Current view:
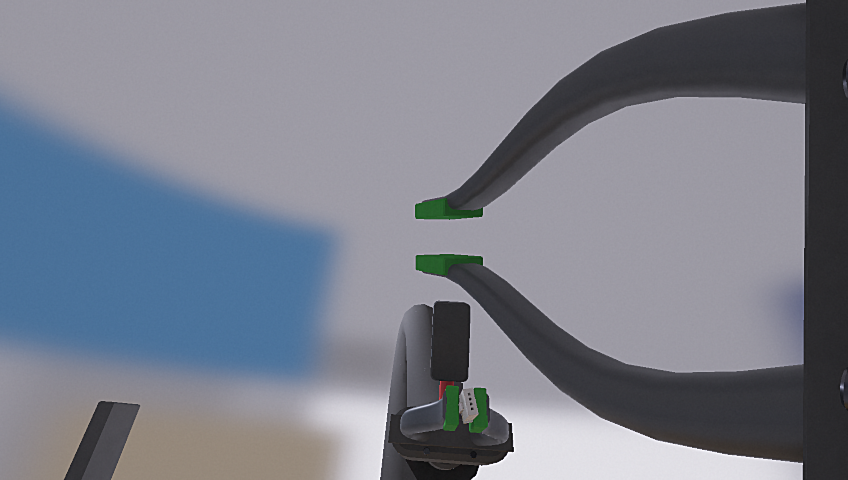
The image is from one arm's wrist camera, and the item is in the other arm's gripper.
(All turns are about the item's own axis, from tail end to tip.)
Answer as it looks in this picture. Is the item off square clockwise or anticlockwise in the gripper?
Anticlockwise
